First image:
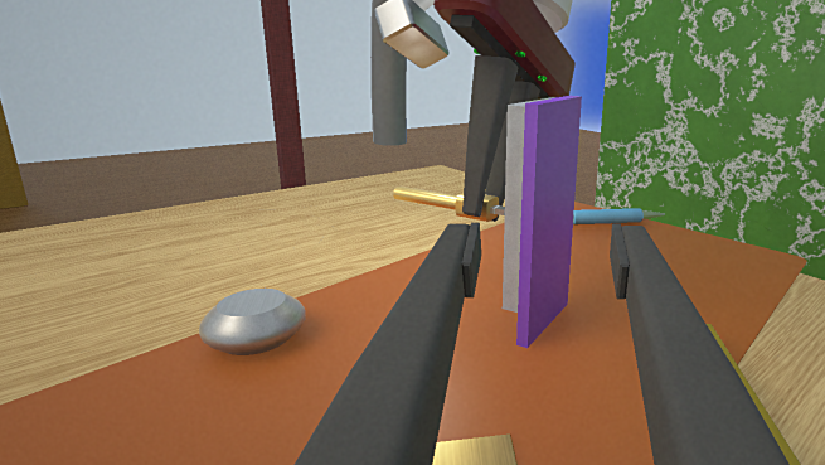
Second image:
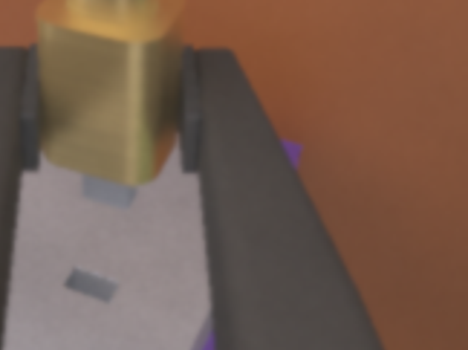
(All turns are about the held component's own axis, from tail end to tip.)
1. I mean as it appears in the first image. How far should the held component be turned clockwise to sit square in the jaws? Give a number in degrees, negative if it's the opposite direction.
22.1
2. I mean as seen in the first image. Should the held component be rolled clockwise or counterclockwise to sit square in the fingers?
clockwise
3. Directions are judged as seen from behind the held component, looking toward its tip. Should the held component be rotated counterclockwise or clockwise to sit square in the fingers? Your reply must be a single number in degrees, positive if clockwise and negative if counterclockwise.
-22.1
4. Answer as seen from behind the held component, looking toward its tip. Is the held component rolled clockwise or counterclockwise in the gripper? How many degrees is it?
clockwise, 22.1°
